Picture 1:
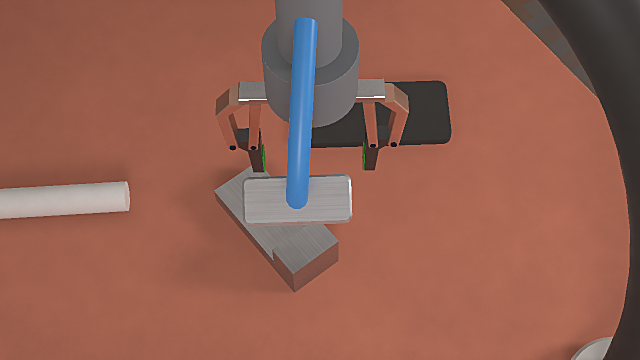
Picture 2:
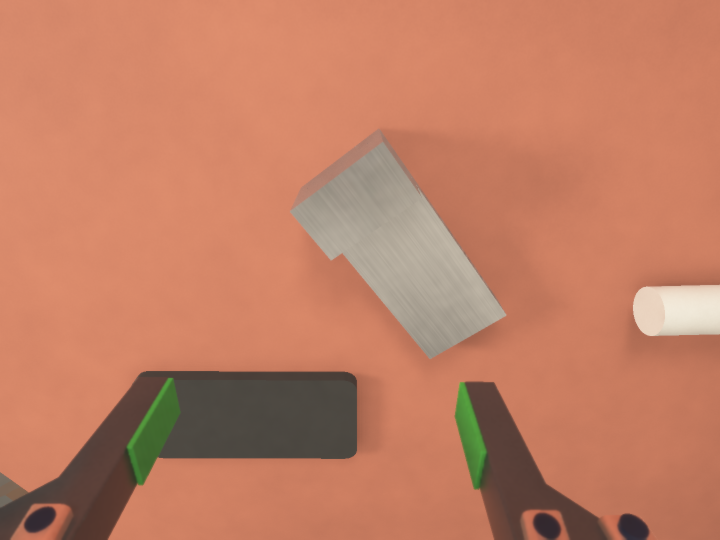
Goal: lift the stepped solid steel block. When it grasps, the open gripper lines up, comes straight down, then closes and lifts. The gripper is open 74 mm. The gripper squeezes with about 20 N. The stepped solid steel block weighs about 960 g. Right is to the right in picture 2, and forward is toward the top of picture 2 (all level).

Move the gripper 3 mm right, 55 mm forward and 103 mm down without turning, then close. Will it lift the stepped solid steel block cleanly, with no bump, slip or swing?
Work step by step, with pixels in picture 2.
Open fingertips: (252, 125) and (427, 128)
Their height above the table: 21 mm
Way in: clear.
The fingers overlap it by 17 mm from their tips.
They only catch its edge, so the first finger pushes it aside.
Answer: No.
